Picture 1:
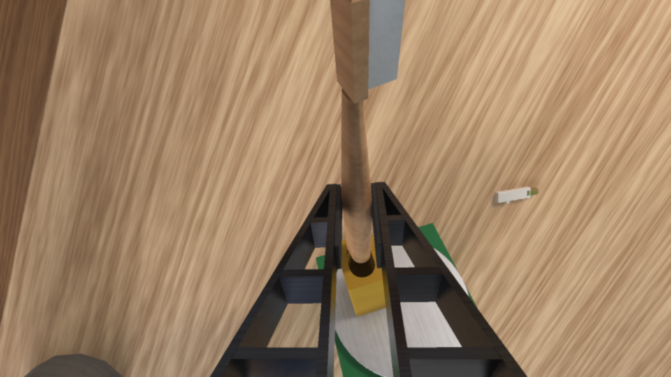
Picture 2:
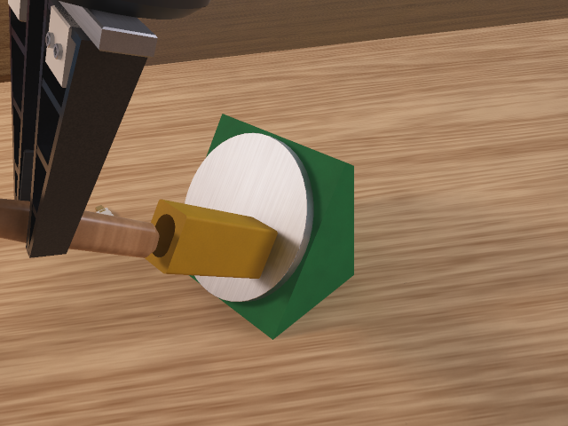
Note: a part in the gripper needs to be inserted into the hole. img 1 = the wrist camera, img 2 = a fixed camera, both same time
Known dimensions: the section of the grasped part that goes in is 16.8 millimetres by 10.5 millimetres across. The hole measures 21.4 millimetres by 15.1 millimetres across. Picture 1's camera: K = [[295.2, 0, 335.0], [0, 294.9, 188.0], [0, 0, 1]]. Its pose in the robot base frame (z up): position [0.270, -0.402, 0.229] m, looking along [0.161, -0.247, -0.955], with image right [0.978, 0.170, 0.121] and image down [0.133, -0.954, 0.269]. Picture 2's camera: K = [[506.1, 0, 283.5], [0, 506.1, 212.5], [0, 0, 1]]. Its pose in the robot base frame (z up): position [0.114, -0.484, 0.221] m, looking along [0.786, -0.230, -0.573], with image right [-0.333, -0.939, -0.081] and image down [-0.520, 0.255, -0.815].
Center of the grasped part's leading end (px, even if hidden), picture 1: (358,252)
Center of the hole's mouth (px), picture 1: (360,259)
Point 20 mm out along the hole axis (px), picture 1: (358,245)
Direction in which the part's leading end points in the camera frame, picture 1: [0.08, 0.57, 0.82]
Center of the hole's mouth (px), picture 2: (162,235)
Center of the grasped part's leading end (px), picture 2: (154,241)
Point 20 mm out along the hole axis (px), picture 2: (126,231)
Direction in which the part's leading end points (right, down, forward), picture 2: [0.64, 0.17, 0.75]
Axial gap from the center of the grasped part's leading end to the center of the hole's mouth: 3 mm
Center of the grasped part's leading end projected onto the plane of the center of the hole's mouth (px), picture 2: (160,242)
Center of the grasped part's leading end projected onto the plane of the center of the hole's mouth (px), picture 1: (358,254)

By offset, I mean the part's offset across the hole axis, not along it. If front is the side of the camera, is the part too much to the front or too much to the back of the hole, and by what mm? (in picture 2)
Too much to the back, 1 mm.

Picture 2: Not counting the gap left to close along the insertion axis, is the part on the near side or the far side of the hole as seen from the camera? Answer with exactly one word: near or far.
far

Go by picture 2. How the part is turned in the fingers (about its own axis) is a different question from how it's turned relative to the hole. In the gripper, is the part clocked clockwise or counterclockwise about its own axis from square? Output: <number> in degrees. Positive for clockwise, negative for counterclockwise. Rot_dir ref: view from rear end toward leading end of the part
-25

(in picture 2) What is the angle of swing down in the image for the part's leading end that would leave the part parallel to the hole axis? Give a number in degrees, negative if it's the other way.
-2

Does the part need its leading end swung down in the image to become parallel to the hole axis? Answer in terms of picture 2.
No

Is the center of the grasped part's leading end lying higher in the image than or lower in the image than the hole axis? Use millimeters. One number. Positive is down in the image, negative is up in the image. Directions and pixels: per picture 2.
3

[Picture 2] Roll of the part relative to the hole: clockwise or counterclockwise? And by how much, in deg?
Counterclockwise, 10 deg

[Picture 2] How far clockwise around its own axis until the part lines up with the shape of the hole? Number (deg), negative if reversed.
10

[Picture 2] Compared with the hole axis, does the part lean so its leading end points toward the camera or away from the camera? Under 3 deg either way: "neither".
neither

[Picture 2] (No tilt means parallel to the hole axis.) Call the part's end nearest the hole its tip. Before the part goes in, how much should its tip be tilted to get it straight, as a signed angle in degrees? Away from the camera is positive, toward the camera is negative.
+2°

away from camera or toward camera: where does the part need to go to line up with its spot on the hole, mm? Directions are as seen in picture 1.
toward camera, 3 mm
